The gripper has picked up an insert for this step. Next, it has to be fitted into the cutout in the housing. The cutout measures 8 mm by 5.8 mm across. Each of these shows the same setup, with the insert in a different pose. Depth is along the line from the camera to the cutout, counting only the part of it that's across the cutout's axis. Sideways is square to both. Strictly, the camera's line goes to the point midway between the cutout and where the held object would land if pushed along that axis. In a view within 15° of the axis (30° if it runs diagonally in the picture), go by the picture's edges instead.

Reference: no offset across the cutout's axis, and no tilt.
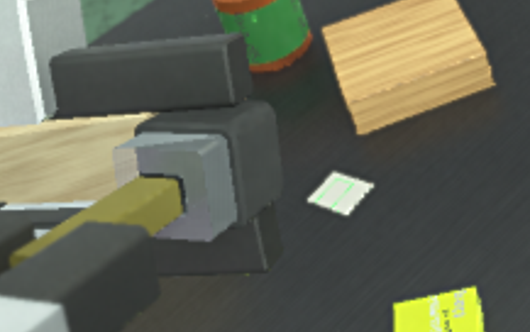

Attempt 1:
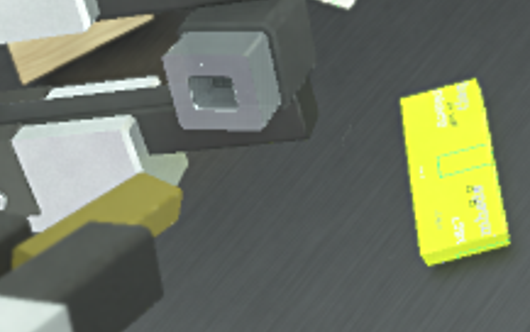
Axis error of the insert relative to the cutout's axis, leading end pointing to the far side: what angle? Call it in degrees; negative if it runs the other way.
10
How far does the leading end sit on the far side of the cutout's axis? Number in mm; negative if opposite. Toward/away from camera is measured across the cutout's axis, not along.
3.0
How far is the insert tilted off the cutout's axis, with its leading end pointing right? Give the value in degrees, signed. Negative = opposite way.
12
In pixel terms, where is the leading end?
(158,196)

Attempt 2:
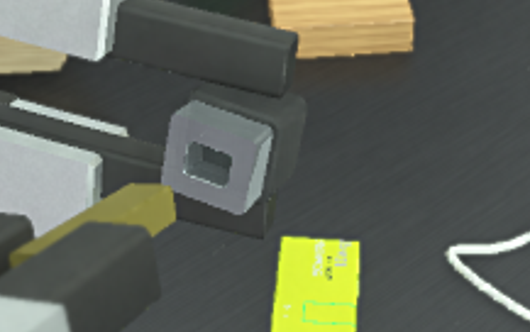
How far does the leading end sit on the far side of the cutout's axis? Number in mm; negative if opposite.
-1.3
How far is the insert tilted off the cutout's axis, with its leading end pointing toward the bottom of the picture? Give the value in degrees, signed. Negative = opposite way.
4
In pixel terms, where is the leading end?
(151,202)

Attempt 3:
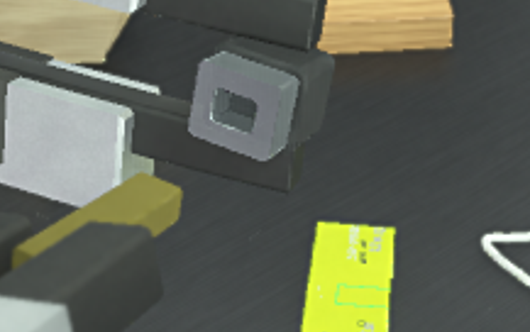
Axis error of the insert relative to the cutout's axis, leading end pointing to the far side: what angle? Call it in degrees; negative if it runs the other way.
-2
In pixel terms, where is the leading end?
(158,196)

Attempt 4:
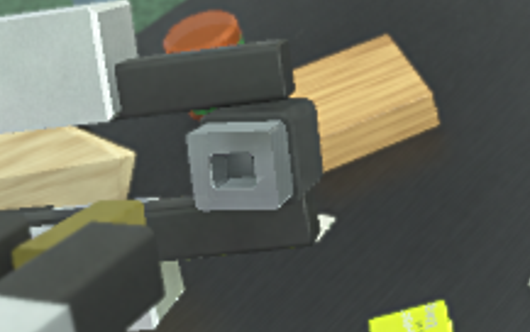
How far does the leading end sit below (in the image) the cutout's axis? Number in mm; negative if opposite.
0.6
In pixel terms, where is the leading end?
(121,218)

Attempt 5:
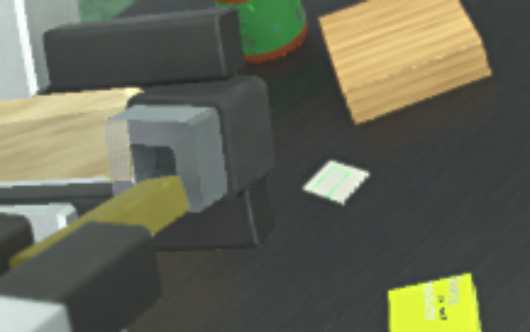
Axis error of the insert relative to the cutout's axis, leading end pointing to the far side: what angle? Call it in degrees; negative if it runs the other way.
-2
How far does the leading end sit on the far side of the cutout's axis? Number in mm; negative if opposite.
-0.3
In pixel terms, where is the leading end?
(164,196)

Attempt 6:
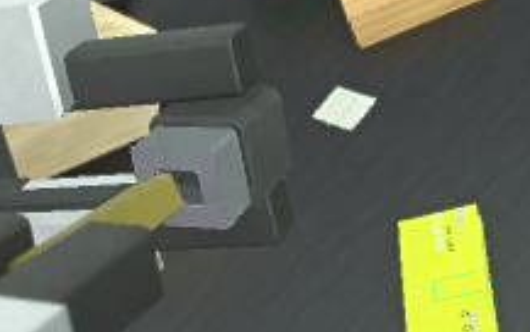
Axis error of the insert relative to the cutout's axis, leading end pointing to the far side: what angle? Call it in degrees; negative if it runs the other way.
5
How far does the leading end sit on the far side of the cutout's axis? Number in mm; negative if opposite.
-5.6
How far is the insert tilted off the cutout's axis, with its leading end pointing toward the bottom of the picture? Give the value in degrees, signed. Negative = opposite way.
6
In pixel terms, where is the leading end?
(158,196)

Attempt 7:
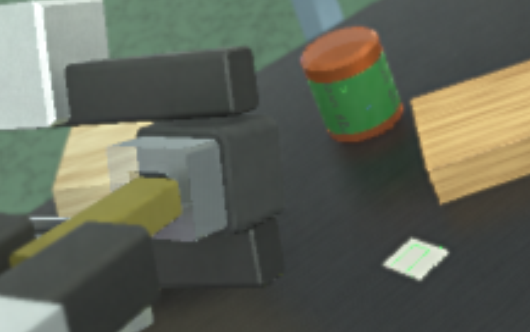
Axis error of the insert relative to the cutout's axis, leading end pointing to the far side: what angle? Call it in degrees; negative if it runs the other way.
5
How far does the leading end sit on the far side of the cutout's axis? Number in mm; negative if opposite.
-2.2
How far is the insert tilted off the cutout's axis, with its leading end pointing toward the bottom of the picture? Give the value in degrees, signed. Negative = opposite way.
-8
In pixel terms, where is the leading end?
(158,196)
